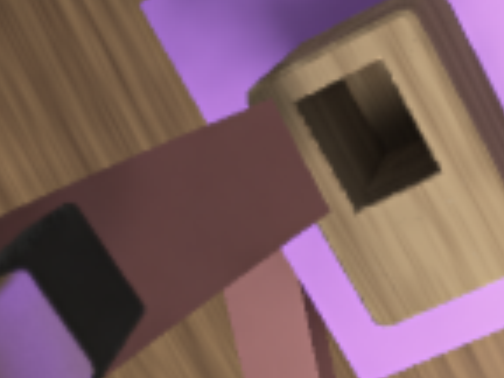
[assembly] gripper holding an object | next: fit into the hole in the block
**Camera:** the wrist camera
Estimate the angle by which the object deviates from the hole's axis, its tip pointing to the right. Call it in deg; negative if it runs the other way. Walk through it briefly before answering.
Tip at (264, 174)
50 mm back along its center line: (128, 251)
If it were straight, that would be at (181, 278)
The difference has a component of 52.1 px to the left
At about 6.0 px/mm, that's 52.1 / 6.0 = 8.7 mm
Its tail end leans asin(8.7 / 50) = 10° that way, so its tip points to the right
Answer: 10
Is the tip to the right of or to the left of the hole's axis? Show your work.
Tip at (264, 174), hole at (367, 137)
Gap along the axis ≈ 23.8 mm
Pushed straight in, it lands at (292, 139)
Its miss has a component of 74.7 px to the left
Scale that way ≈ 4.59 px/mm
Offset = 74.7 / 4.59 = 16.3 mm
Answer: left
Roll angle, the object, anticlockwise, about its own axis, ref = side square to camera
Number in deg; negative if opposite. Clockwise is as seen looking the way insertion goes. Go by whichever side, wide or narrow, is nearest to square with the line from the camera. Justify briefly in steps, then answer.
Across its tip, its midline runs from (235, 118) to (293, 230)
Square to the camera, that would run from (234, 119) to (294, 229)
So it's rolled about 1° clockwise
Answer: -1
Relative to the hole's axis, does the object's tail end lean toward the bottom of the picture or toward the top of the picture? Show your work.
Tip at (264, 174)
50 mm back along its center line: (128, 251)
If it were straight, that would be at (181, 278)
The difference has a component of 23.5 px toward the top of the picture
At about 6.04 px/mm, that's 23.5 / 6.04 = 3.9 mm
Its tail end leans asin(3.9 / 50) = 4° that way, so its tip points toward the bottom of the picture
Answer: up
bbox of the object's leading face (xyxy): [200, 98, 331, 248]
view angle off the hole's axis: 19 degrees
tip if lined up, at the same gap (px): (346, 172)
